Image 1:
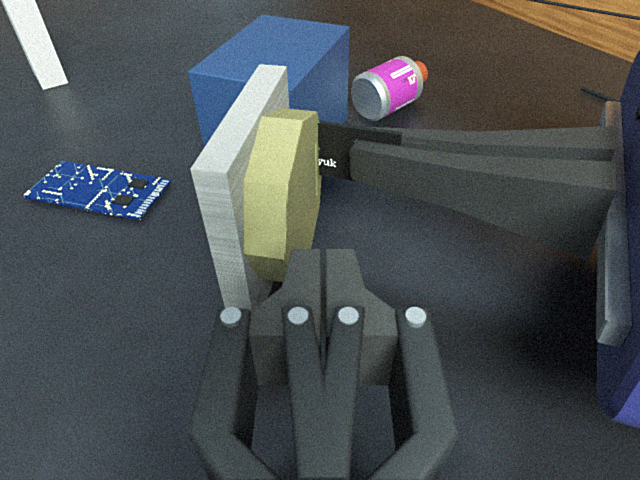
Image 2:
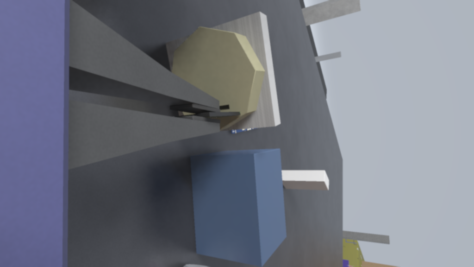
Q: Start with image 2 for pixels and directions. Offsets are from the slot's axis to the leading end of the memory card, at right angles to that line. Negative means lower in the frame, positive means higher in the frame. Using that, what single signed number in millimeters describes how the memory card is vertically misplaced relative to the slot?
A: -5.1 mm
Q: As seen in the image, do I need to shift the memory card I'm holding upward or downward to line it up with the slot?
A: upward
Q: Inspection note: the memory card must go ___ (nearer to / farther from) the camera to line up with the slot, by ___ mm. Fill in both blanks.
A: Farther from, 7.0 mm
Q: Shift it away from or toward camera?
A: Away
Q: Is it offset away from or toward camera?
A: Toward
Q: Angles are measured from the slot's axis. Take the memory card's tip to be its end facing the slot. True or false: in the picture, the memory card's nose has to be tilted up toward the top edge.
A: True
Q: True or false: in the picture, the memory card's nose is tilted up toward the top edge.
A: False
